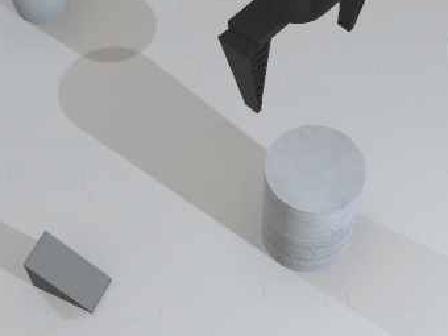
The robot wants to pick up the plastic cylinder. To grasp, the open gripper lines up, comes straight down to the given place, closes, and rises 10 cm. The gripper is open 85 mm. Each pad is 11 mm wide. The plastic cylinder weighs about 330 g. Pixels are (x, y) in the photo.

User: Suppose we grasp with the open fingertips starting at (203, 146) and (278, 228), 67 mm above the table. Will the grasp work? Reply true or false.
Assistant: false
